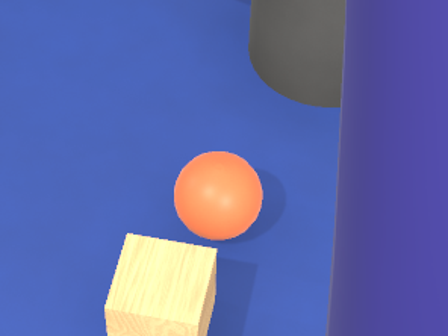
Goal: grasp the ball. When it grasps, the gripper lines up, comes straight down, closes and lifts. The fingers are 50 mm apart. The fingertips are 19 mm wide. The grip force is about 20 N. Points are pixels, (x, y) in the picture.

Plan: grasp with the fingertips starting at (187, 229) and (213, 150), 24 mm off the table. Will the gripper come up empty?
No.
